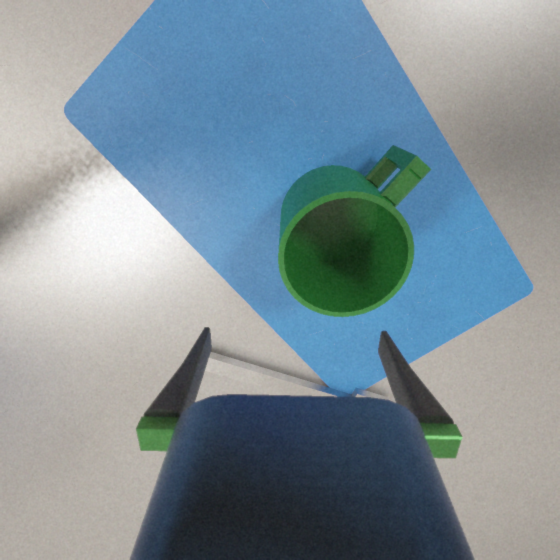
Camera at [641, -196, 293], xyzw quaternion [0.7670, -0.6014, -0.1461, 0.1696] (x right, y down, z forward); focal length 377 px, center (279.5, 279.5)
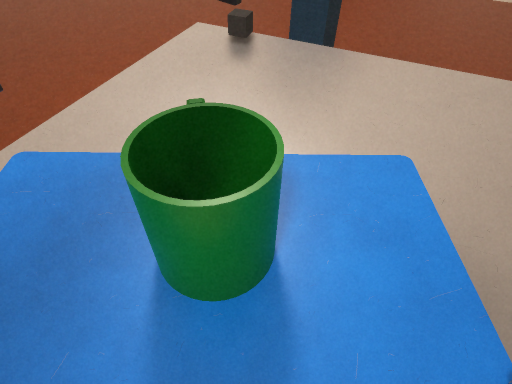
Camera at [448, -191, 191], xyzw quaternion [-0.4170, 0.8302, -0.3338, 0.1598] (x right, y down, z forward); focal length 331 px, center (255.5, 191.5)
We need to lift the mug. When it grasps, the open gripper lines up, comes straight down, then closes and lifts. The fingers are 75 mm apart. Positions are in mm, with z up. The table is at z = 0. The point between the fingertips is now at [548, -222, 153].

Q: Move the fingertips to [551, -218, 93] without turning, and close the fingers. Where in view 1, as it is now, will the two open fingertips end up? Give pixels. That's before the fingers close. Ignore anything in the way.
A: [223, 273] and [352, 275]

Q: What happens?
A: The fingers miss it, and close on air.

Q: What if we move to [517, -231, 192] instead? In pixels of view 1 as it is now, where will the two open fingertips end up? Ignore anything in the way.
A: [202, 464] and [395, 469]

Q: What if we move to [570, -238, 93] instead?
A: [262, 251] and [395, 253]

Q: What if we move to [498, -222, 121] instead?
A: [207, 376] and [337, 379]

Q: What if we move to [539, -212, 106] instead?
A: [206, 298] and [339, 301]

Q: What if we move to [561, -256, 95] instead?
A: [290, 273] and [421, 275]

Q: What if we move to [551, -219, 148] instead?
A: [206, 323] and [371, 327]

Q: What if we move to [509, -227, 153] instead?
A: [207, 402] and [360, 406]

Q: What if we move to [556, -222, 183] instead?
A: [199, 365] and [405, 370]
